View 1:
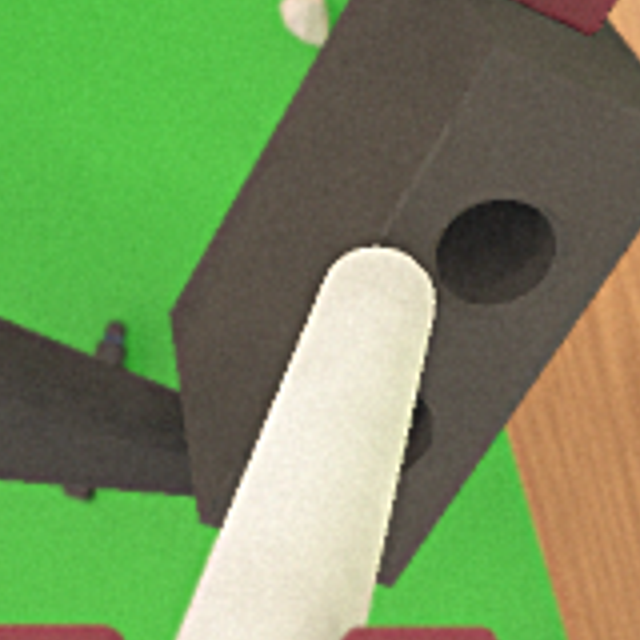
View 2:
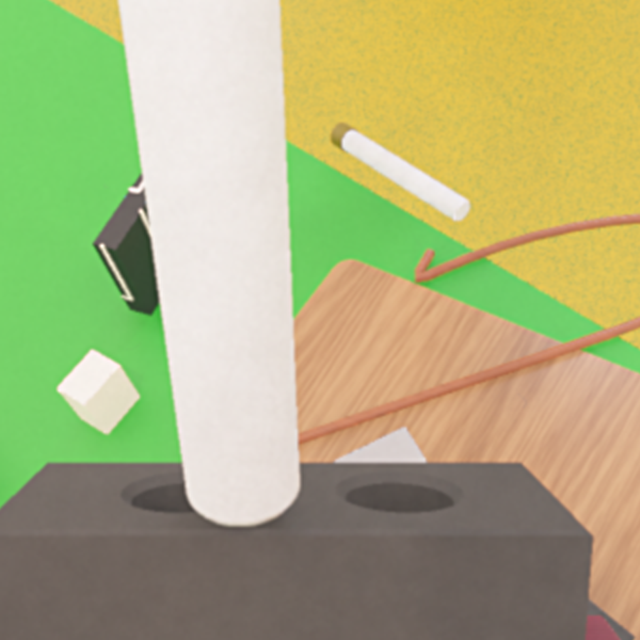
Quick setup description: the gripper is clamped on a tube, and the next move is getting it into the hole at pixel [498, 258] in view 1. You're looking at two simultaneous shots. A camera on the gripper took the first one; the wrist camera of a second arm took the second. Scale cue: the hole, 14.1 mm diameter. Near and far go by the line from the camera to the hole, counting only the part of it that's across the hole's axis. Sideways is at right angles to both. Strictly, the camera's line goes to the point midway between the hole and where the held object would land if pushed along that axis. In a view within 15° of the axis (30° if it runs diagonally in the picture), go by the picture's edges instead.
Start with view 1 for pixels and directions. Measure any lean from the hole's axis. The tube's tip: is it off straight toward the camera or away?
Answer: Away, by 17°.
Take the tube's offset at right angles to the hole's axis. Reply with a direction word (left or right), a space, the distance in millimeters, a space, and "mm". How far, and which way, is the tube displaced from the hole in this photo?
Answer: left 14 mm
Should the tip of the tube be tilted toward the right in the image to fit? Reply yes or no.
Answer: no
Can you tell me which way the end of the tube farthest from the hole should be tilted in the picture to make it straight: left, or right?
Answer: Right
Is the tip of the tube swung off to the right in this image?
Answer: Yes.
